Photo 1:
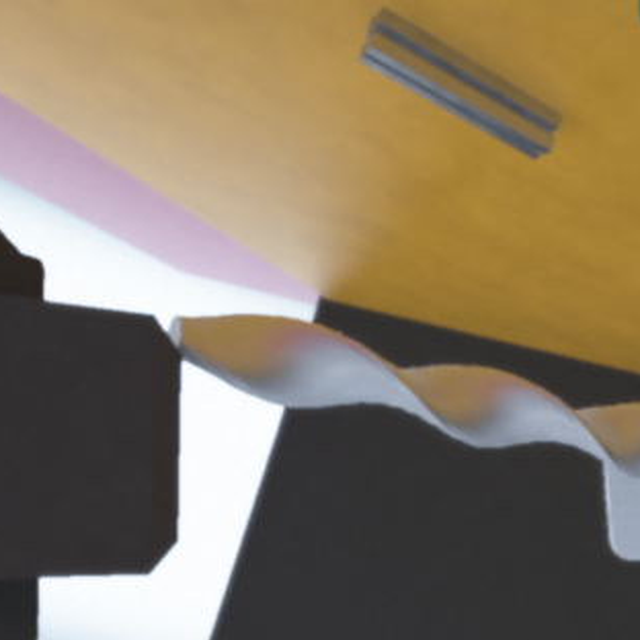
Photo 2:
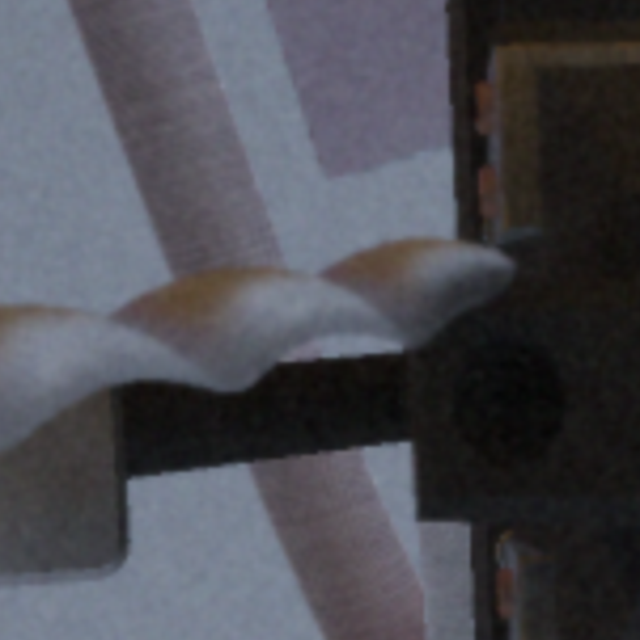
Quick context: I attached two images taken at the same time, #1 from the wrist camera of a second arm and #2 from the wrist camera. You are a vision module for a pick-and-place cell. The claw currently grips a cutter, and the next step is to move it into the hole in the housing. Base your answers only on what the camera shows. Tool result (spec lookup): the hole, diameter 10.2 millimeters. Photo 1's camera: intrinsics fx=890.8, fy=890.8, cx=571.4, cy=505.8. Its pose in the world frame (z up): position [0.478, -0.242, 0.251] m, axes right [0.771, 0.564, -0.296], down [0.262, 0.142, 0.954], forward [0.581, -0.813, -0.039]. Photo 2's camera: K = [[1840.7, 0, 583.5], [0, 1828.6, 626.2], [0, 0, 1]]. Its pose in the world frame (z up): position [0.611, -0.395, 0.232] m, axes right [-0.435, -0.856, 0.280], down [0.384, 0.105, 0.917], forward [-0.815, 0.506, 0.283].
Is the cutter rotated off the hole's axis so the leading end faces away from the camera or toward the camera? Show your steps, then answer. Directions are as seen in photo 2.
If it were straight, the cutter would be seen about 33° from end-on
It's seen about 35° from end-on
Its back end leans 35 - 33 = 2° away from the camera, so its leading end points toward the camera
Final answer: toward

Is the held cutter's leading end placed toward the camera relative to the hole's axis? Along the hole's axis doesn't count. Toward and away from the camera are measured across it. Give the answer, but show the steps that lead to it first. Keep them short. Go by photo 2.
Photo 2: leading end at (474, 280), hole at (506, 400)
Photo 1: leading end at (173, 335), hole at (160, 449)
Let g be the gap along the axis, d the offset away from photo 2's camera, and s the offset downward in photo 2
s ≈ -9.1 mm
In photo 2 it looks 1.7 mm out along the axis: 0.53 g + 0.85 d + 0.05 s = 1.7
In photo 1 it looks 0.7 mm out along the axis: 0.98 g + 0.17 d + 0.02 s = 0.7
Solving: g = 0.5 mm, d = 2.2 mm
Final answer: no

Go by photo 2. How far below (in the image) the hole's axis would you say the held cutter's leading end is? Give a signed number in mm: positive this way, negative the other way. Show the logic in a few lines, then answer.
Leading end at (474, 280), hole at (506, 400)
Gap along the axis ≈ 0.5 mm
Pushed straight in, it lands at (477, 280)
Its miss has a component of 120.6 px up in the image
Scale that way ≈ 13.25 px/mm
Offset = 120.6 / 13.25 = 9.1 mm
Final answer: -9.1

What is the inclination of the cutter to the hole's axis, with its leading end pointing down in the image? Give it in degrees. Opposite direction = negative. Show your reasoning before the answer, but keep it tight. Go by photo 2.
Leading end at (474, 280)
30 mm back along its center line: (206, 334)
If it were straight, that would be at (210, 271)
The difference has a component of 63.1 px down in the image
At about 16.31 px/mm, that's 63.1 / 16.31 = 3.9 mm
Its back end leans asin(3.9 / 30) = 7° that way, so its leading end points up in the image
Final answer: -7
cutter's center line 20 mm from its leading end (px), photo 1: (403, 388)
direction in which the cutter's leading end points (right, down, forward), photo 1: [-0.83, -0.14, -0.54]
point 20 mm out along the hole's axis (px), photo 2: (348, 412)
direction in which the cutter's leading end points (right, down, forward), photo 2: [0.51, -0.27, 0.82]
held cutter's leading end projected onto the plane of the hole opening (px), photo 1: (166, 334)

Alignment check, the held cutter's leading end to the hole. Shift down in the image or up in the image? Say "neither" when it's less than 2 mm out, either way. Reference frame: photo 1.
down

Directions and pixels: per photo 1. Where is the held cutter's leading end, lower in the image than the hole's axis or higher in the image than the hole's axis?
higher
